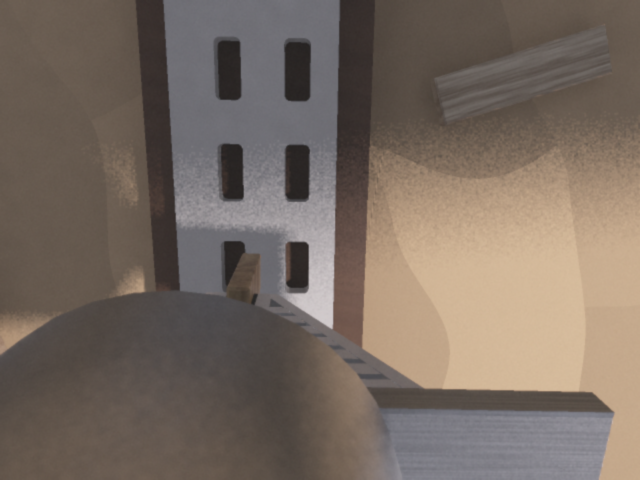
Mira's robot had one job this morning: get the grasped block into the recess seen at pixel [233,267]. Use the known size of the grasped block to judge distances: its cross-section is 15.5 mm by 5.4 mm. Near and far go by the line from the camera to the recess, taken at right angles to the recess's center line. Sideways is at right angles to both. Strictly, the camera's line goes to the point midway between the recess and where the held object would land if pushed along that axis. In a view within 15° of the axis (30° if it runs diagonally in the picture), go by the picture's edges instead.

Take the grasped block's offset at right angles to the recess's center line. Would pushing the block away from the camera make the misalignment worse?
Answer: No
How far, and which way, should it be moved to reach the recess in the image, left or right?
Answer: 6 mm left
